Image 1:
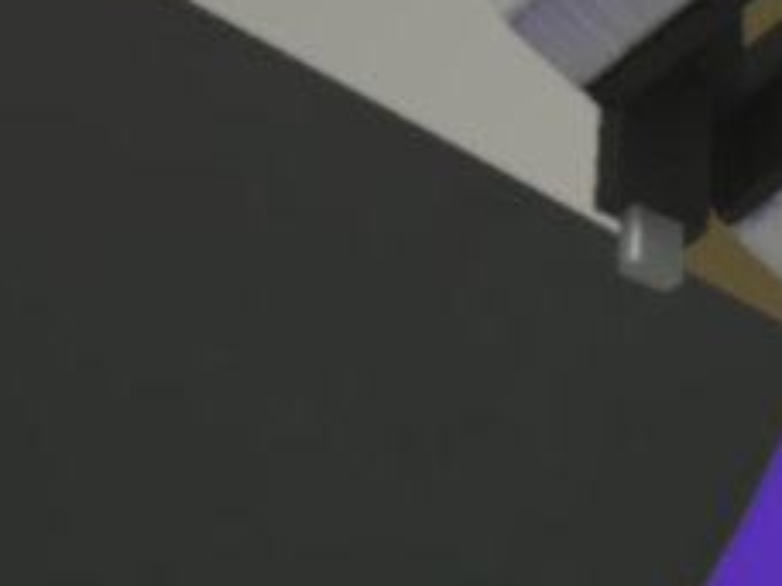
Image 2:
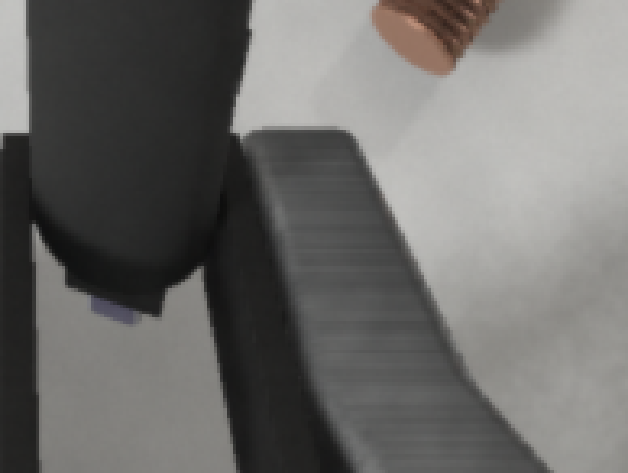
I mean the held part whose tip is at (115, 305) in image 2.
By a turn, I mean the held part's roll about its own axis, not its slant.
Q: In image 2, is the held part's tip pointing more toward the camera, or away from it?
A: away

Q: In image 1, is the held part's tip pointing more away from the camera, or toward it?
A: toward

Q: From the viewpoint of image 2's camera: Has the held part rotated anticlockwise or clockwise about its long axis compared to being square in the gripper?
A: clockwise

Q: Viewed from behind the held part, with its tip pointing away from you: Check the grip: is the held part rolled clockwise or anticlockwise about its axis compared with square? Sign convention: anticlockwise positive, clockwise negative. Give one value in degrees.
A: -19
